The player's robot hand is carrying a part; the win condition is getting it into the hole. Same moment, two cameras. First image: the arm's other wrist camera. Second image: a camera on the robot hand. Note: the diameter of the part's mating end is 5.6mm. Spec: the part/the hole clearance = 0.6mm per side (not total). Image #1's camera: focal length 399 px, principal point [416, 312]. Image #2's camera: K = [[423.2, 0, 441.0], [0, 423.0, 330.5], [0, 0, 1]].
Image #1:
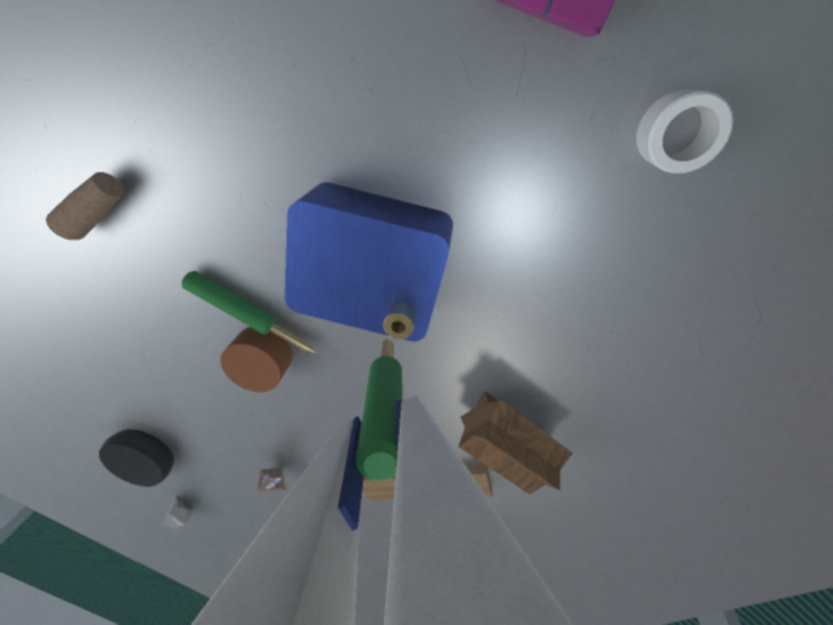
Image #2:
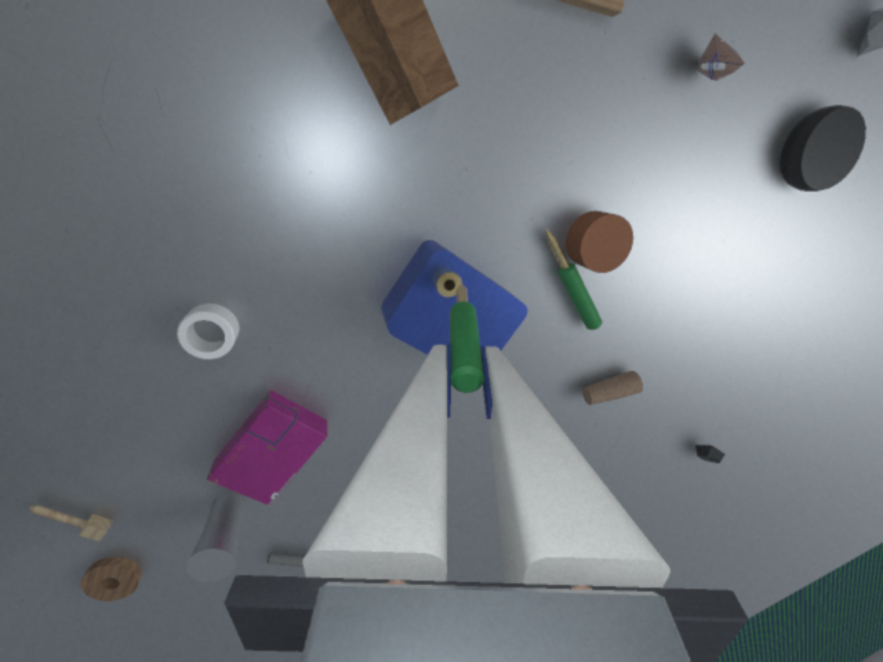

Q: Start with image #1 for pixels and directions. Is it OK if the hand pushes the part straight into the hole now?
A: Not yet. Tilt the part's back end 6° left and 16° to the far side, pivoting on its tip. Shift the part 3.0 mm right and 4.5 mm to the near side. Then guide it straight in.
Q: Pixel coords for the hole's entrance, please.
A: [398, 327]
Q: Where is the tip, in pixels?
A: [387, 338]
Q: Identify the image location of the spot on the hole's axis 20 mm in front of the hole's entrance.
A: [390, 353]
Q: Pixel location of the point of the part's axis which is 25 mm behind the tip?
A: [386, 362]
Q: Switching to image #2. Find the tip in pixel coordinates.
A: [461, 284]
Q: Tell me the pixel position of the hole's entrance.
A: [449, 285]
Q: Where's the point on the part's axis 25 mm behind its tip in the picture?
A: [462, 305]
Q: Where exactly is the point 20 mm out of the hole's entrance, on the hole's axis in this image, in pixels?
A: [459, 295]
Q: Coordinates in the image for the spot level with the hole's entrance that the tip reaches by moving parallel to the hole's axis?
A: [458, 281]
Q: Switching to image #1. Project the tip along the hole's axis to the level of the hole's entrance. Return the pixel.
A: [389, 332]
